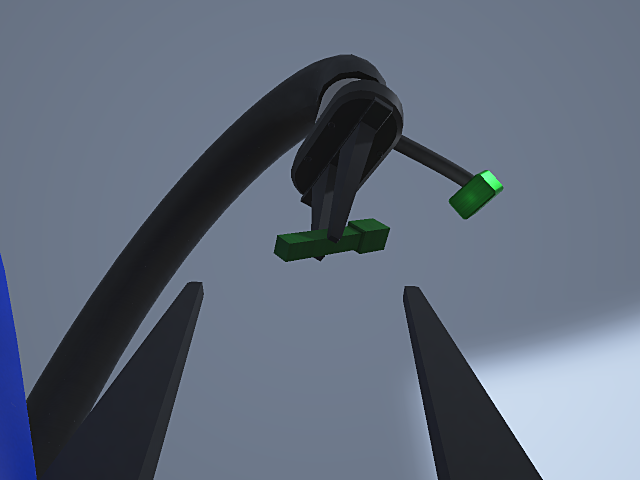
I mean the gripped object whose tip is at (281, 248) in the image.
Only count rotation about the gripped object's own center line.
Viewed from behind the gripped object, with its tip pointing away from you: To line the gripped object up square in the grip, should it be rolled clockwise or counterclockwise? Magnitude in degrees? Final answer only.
counterclockwise, 28 deg
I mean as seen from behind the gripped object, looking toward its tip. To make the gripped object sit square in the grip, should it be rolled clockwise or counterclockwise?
counterclockwise
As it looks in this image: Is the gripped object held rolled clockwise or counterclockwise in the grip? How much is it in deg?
counterclockwise, 28 deg
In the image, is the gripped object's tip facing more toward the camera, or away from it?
toward
